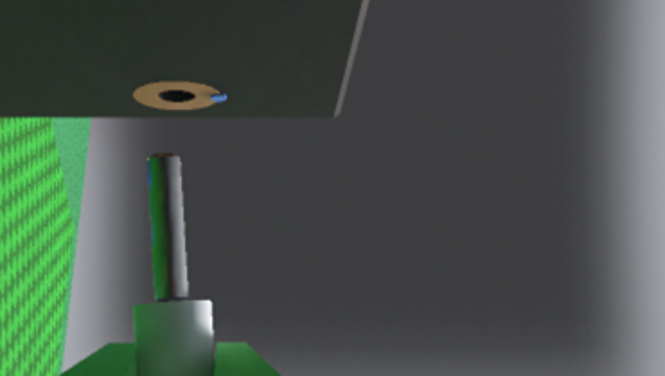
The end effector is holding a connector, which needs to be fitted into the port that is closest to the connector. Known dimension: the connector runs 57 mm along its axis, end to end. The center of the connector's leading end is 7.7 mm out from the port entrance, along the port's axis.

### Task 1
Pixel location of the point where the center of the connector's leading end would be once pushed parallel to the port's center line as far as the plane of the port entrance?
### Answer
(164, 95)
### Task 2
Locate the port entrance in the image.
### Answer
(176, 95)
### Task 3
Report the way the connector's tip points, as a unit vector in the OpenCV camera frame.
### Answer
[-0.07, -0.98, 0.19]
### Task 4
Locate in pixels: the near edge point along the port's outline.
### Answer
(176, 89)
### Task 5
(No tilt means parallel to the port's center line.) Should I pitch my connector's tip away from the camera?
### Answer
Yes.
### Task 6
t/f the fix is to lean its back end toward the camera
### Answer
true
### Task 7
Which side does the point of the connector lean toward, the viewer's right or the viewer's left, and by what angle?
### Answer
The viewer's left, 4°
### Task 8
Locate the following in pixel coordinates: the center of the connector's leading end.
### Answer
(163, 154)
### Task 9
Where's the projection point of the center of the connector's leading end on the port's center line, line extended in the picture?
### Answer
(175, 154)
